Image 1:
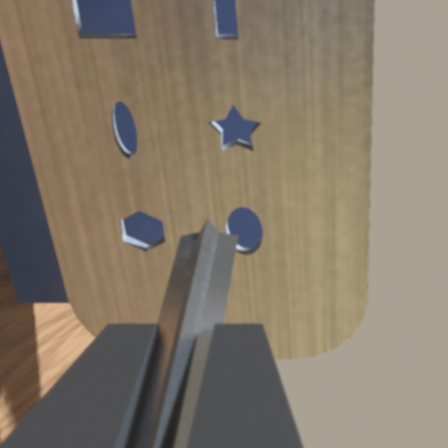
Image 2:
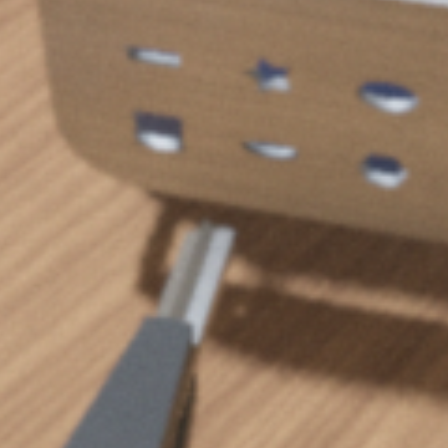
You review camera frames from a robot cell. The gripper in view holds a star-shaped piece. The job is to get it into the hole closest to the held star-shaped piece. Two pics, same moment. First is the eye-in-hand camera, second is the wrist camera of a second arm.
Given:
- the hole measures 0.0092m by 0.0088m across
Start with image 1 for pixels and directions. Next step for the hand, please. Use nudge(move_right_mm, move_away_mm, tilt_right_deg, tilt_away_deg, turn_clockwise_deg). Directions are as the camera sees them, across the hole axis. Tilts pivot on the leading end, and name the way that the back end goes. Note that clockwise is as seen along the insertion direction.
nudge(0.1, 0.3, 0, 0, 0)
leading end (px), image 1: (210, 243)
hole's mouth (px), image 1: (235, 130)
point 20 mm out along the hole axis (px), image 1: (222, 190)
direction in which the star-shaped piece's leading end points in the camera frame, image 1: [0.00, -0.63, 0.77]
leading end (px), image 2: (212, 237)
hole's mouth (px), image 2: (269, 76)
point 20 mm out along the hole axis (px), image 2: (239, 164)
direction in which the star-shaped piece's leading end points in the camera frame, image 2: [0.19, -0.65, 0.74]
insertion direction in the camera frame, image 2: [0.19, -0.65, 0.74]
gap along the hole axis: 34.9 mm
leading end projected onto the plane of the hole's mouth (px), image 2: (267, 76)
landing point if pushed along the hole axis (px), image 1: (235, 129)
